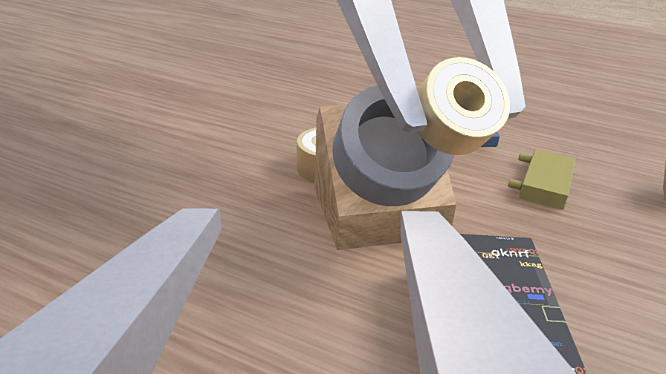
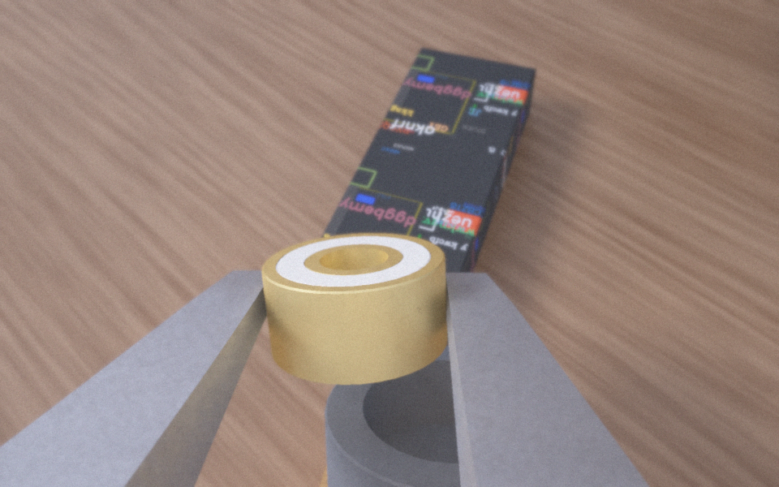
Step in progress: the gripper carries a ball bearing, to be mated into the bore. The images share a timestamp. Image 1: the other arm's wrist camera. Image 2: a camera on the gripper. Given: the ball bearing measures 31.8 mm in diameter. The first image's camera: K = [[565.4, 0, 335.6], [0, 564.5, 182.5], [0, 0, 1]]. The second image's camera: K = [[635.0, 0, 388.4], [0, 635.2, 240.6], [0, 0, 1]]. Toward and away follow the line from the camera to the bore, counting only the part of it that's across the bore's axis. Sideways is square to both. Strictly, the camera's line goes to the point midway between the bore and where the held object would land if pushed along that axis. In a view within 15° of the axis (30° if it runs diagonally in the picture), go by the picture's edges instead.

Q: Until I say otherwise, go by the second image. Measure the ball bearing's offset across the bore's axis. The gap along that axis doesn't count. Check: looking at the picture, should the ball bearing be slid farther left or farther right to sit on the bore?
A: Farther right

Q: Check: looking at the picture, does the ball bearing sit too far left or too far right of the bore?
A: Too far left

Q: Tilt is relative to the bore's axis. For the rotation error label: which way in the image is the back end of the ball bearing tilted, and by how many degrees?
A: Left, 3°

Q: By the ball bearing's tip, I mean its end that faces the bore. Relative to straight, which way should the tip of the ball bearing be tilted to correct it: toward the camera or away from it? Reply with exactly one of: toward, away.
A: away

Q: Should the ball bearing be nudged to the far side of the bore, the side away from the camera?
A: No
